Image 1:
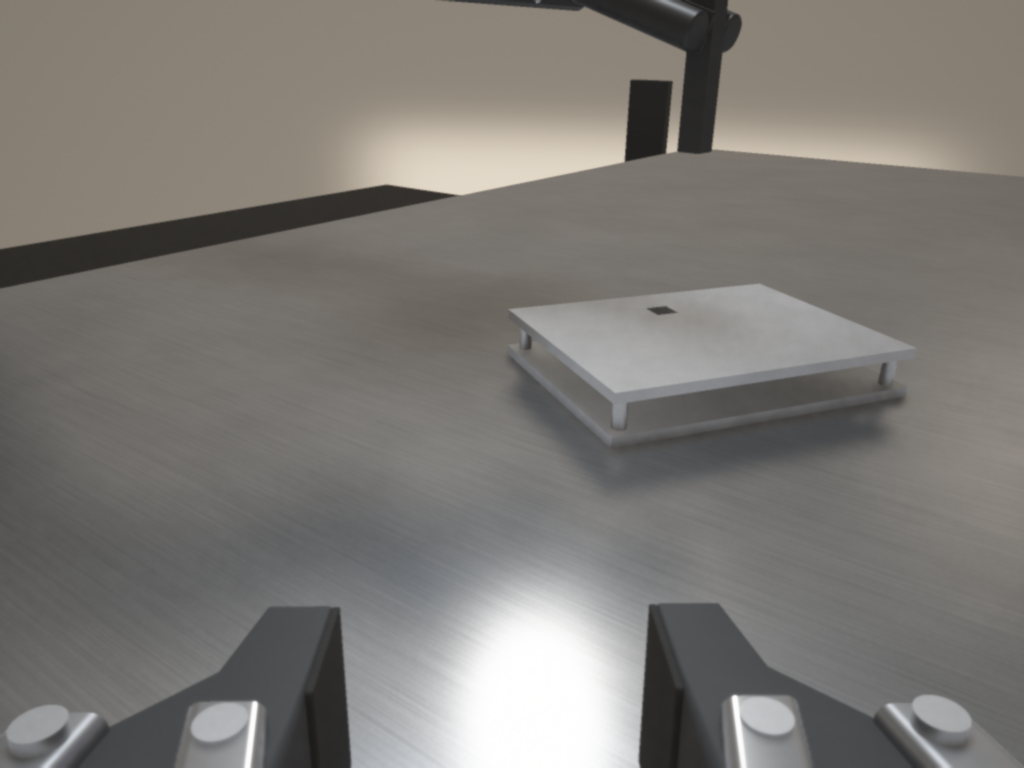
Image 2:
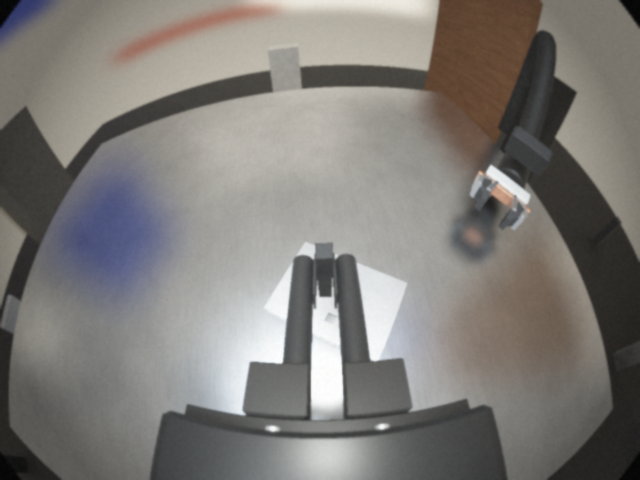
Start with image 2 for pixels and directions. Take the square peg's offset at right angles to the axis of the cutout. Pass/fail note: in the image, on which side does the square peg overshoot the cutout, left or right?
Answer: Left

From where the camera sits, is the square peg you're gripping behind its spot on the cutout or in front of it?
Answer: Behind

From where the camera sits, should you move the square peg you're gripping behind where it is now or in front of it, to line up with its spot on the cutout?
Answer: In front

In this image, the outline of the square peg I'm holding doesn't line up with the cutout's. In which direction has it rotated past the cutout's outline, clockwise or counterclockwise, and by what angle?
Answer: Counterclockwise, 27°.
